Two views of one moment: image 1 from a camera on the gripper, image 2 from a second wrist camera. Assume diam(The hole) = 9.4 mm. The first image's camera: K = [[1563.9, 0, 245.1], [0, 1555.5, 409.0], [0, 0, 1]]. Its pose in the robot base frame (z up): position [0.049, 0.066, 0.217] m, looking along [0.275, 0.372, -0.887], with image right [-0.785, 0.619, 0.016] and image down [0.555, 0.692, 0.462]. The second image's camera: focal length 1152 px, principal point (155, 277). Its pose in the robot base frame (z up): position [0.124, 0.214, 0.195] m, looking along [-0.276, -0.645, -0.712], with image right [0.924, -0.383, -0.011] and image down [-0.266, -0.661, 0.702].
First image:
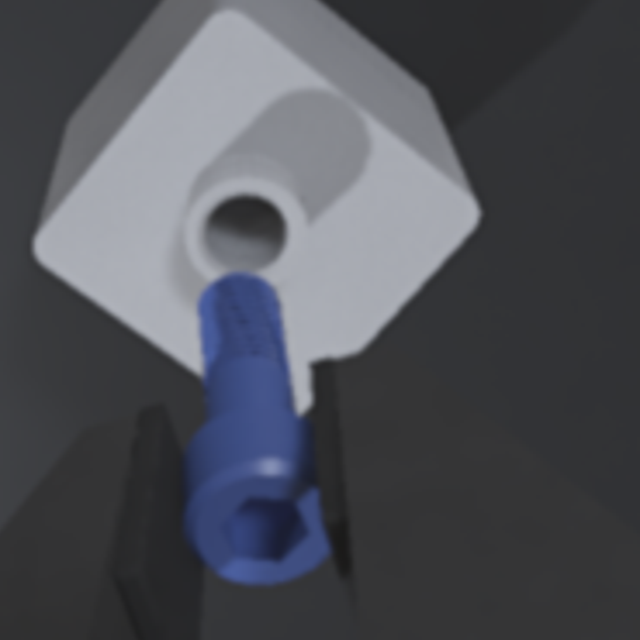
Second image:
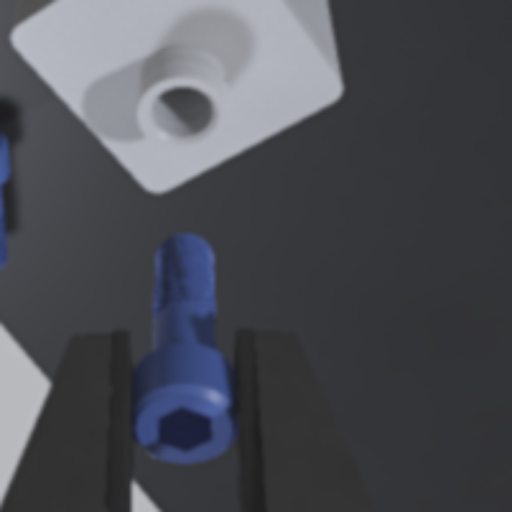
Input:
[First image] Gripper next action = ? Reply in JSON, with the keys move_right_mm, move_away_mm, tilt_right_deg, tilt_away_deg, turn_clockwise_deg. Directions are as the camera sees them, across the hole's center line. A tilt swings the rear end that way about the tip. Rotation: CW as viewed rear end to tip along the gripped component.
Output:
{"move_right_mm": 1.0, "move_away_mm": 3.5, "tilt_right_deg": -2, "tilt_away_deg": -7, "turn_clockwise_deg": 0}
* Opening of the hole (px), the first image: (246, 236)
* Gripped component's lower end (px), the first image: (238, 305)
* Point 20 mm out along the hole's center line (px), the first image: (249, 308)
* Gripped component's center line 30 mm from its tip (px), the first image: (261, 501)
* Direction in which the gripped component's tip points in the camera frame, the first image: [-0.06, -0.57, 0.82]
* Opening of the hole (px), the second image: (182, 115)
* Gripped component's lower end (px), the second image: (184, 256)
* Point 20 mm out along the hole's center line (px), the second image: (183, 202)
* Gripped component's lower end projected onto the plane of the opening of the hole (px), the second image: (183, 134)
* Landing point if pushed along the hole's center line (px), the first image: (235, 207)
